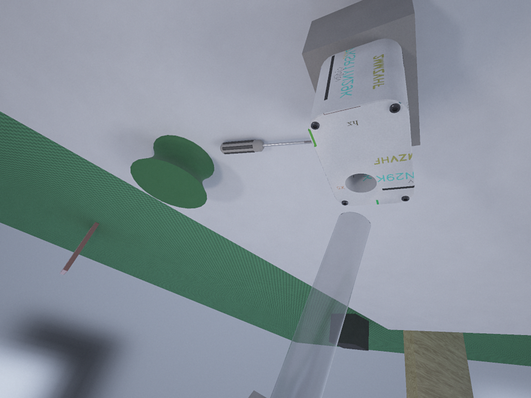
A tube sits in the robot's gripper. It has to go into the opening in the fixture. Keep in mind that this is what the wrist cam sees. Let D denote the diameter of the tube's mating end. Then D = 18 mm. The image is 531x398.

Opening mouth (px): (360, 183)
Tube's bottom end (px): (354, 221)
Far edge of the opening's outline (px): (360, 192)
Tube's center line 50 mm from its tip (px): (326, 305)
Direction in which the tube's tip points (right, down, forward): [0.43, -0.73, 0.52]
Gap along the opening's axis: 0.0285 m
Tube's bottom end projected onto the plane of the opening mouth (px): (356, 182)
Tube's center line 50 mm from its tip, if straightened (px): (349, 314)
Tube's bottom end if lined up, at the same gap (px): (359, 222)

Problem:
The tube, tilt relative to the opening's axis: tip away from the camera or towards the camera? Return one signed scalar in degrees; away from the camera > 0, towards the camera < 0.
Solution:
4

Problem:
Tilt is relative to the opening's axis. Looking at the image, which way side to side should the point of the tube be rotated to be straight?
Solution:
Left

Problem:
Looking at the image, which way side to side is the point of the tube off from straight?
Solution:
Right

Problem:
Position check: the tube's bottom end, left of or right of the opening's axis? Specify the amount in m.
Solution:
Left, 0.0023 m

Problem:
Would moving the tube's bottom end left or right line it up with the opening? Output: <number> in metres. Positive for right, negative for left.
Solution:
0.0023
